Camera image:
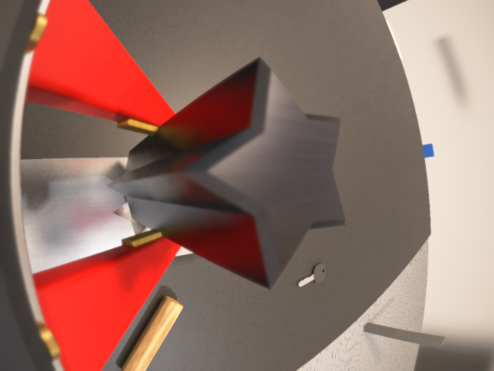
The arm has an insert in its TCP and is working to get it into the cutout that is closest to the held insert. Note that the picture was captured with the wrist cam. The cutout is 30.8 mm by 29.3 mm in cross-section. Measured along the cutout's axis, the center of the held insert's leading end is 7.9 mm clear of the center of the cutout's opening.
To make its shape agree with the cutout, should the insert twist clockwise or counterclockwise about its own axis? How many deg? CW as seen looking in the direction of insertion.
0.0 deg
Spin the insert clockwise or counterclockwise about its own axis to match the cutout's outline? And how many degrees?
0.0 deg
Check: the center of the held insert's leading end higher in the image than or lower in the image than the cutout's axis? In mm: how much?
Higher, 13 mm
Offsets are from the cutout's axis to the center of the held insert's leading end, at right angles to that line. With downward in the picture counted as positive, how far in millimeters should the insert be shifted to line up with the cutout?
+13 mm
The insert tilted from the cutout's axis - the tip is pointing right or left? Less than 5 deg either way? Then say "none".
none
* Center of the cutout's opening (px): [144, 210]
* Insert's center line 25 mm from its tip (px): [153, 183]
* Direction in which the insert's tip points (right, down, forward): [-0.60, 0.02, 0.80]
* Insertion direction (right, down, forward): [-0.60, 0.00, 0.80]
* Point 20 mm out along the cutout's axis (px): [154, 214]
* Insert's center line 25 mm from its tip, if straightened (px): [153, 184]
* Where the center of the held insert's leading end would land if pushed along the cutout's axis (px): [136, 184]
